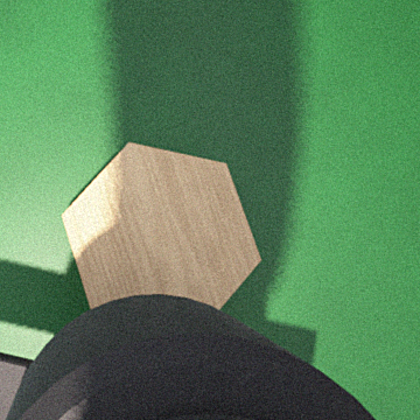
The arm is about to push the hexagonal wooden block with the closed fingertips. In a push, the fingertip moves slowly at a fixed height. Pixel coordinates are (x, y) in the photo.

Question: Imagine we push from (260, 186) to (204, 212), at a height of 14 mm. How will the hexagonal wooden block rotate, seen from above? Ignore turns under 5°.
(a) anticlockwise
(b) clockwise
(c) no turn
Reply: c
